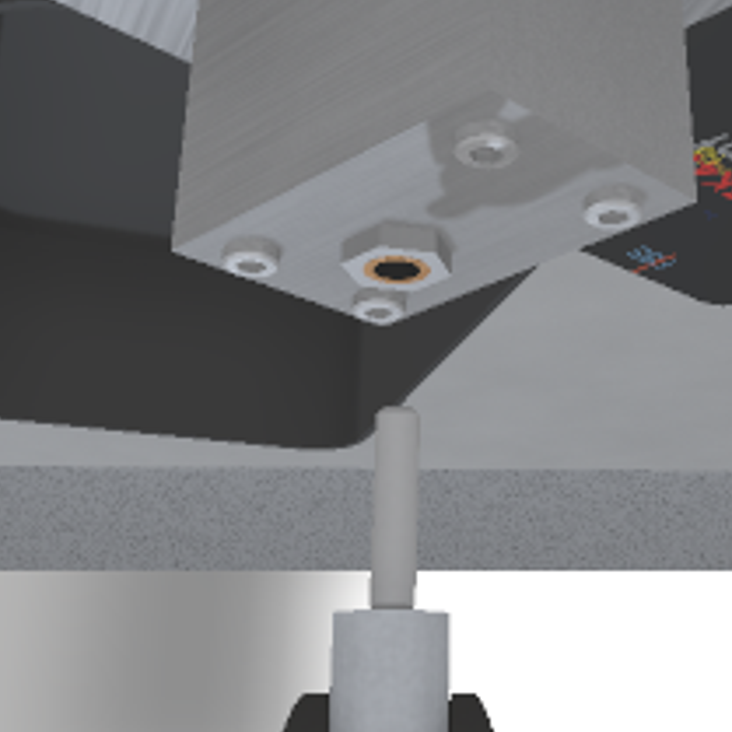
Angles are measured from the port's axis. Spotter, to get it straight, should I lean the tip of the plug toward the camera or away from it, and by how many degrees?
Away from the camera, 7°
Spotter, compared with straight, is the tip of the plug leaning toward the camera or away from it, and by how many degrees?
Toward the camera, 7°
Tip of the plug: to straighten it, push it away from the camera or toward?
Away
